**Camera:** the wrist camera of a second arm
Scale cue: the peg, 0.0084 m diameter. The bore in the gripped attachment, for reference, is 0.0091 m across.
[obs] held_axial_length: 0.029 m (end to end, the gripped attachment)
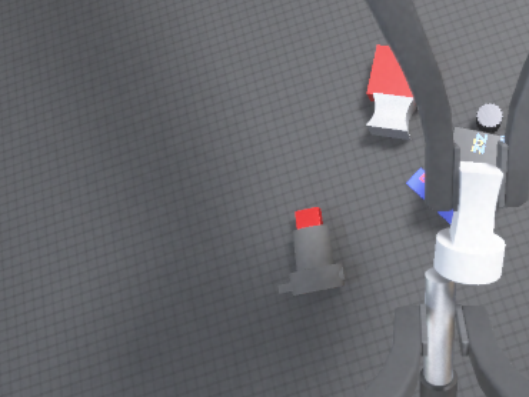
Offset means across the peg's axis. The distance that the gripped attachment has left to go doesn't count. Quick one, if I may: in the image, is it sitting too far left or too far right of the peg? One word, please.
right
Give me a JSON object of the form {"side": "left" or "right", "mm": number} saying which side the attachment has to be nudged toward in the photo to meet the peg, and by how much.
{"side": "left", "mm": 7.1}
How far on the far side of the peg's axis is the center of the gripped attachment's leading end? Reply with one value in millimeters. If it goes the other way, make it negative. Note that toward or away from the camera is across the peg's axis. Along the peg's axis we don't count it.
1.9
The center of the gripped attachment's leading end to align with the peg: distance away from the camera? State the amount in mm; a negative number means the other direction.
-1.9
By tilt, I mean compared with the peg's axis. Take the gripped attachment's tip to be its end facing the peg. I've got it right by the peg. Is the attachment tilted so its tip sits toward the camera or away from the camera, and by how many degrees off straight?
Tip toward the camera, 5°
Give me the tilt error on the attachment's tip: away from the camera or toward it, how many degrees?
Toward the camera, 5°
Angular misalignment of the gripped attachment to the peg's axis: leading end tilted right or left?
left
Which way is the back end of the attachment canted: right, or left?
It's canted right.
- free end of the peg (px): (440, 274)
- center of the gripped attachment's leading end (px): (467, 268)
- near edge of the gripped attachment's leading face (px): (467, 285)
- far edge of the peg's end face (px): (441, 266)
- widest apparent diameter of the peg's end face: 31 px
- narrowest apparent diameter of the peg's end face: 17 px
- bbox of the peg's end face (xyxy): [425, 266, 456, 283]
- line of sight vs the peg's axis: 58°
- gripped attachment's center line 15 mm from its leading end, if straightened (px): (469, 218)
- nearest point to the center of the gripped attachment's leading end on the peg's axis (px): (440, 270)
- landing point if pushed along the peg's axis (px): (467, 272)
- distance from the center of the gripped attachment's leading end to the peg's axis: 7.3 mm
